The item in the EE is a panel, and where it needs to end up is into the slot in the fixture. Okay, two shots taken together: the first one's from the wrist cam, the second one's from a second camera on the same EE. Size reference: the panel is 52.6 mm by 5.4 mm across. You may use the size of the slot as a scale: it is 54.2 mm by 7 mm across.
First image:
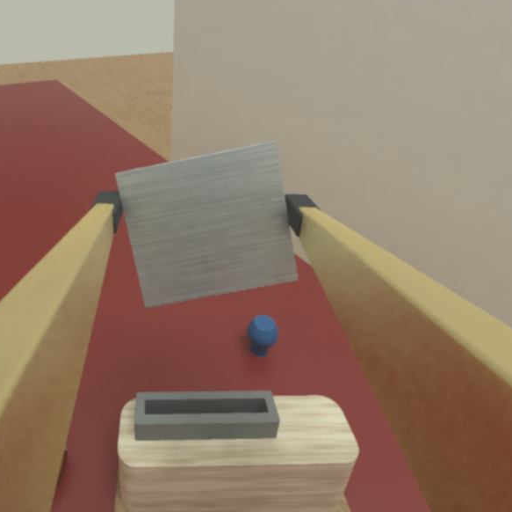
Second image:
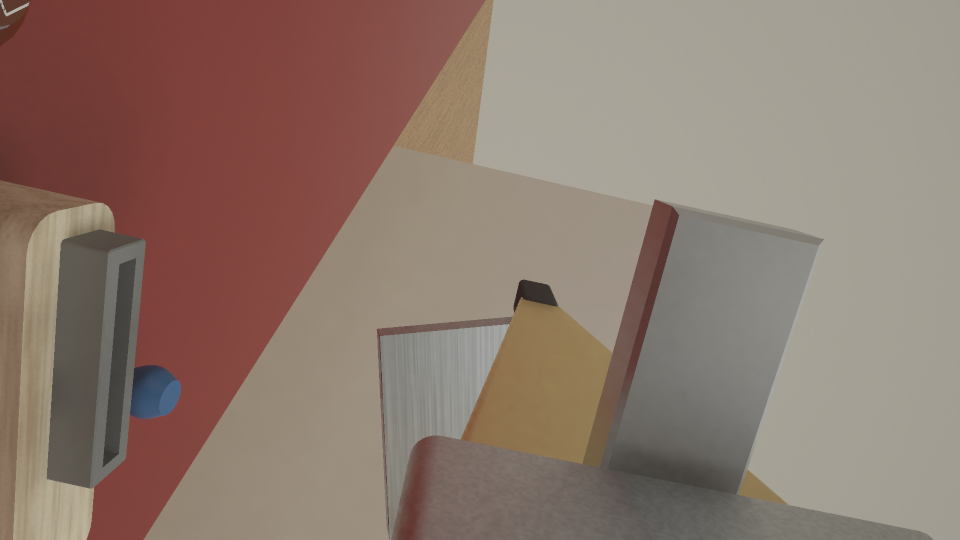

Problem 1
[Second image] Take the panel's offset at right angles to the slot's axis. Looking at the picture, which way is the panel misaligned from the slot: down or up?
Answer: Down

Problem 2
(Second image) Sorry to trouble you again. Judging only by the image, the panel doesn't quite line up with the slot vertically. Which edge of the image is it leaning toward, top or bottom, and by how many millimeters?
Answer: Bottom, 3.2 mm

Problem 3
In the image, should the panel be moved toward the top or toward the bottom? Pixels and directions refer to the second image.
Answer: Top

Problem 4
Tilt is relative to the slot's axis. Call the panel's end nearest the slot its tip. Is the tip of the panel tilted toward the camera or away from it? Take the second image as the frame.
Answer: toward

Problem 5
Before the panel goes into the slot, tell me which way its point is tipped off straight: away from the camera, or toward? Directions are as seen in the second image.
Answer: Toward

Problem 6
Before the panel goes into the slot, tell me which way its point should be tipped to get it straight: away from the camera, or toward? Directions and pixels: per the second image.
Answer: Away

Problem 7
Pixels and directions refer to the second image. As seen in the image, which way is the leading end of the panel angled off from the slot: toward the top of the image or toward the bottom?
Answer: bottom

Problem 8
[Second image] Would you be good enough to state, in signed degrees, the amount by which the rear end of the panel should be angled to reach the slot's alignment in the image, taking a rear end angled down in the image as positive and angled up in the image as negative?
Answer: +19°

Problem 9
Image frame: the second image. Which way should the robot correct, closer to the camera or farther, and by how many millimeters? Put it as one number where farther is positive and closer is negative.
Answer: +5.5 mm
